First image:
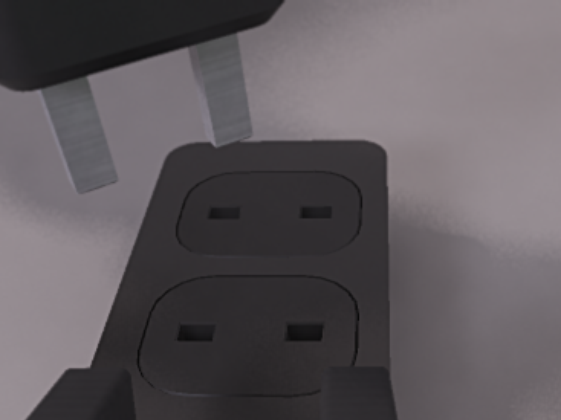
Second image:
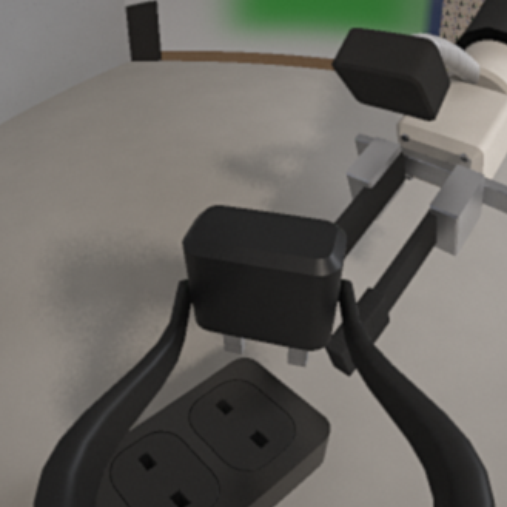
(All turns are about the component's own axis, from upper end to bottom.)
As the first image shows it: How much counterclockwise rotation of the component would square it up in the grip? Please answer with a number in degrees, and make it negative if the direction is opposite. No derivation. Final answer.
14
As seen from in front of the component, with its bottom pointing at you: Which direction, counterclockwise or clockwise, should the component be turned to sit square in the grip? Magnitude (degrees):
Clockwise, 14°
